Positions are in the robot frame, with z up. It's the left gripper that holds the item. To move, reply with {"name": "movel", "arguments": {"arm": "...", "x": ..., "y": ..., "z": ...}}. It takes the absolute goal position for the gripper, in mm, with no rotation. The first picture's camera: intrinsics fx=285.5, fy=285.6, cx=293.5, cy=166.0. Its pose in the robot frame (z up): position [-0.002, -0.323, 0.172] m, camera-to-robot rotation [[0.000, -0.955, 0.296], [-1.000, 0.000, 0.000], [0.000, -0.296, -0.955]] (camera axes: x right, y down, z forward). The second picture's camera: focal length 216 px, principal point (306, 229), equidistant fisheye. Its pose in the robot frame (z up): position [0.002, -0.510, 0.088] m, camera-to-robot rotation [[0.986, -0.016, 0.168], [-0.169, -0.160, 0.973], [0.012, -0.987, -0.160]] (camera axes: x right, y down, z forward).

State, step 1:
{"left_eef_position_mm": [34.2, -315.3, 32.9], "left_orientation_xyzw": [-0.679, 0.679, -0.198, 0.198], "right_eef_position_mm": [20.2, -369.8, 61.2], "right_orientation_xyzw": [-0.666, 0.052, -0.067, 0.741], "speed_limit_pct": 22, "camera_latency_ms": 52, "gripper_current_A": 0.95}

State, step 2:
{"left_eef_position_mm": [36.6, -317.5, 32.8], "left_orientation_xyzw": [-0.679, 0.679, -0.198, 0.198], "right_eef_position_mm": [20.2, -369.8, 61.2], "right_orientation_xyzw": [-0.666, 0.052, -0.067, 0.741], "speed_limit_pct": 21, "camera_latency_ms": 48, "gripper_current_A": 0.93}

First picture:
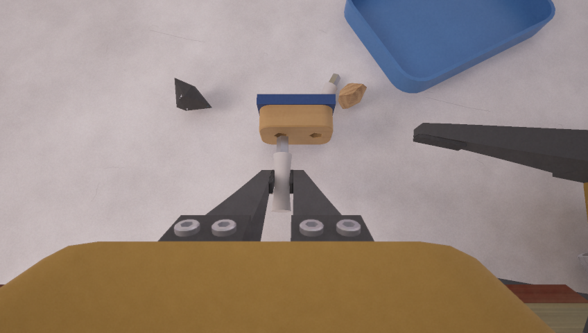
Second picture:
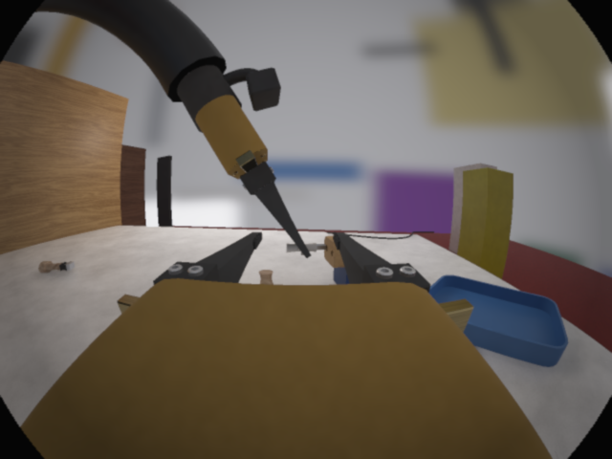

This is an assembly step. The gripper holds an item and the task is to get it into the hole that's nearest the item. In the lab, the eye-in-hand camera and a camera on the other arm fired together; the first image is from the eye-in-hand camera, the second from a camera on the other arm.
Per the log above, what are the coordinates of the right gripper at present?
[20.2, -369.8, 61.2]
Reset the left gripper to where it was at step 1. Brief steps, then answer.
Now at [36.6, -317.5, 32.8]
Move by [-2.4, 2.2, 0.1]
x: 36.6 - 2.4 = 34.2
y: -317.5 + 2.2 = -315.3
z: 32.8 + 0.1 = 32.9
So: {"name": "movel", "arguments": {"arm": "left", "x": 34.2, "y": -315.3, "z": 32.9}}
